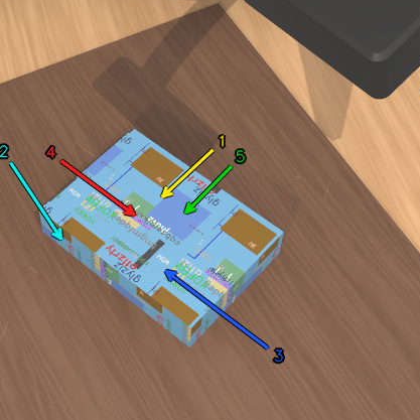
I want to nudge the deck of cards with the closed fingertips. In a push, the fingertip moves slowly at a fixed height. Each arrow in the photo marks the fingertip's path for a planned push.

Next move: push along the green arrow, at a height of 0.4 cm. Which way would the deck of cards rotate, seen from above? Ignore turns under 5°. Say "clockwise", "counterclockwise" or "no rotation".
no rotation
